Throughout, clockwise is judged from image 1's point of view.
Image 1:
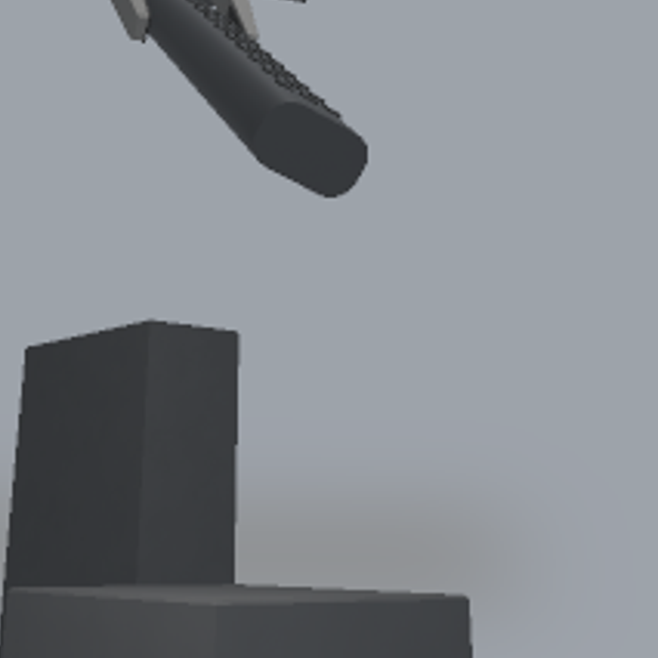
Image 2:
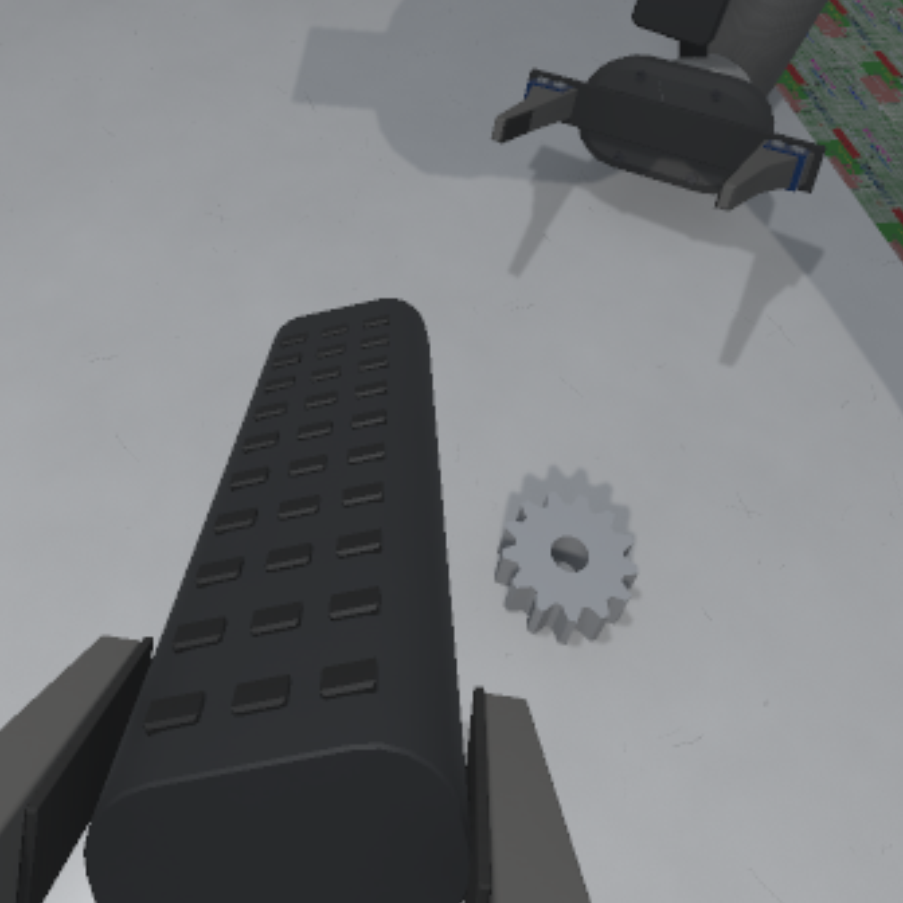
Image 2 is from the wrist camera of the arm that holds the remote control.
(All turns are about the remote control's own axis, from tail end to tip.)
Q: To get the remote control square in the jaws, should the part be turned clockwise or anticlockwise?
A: Anticlockwise

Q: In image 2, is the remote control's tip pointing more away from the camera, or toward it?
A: Away

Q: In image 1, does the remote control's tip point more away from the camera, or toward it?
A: Toward
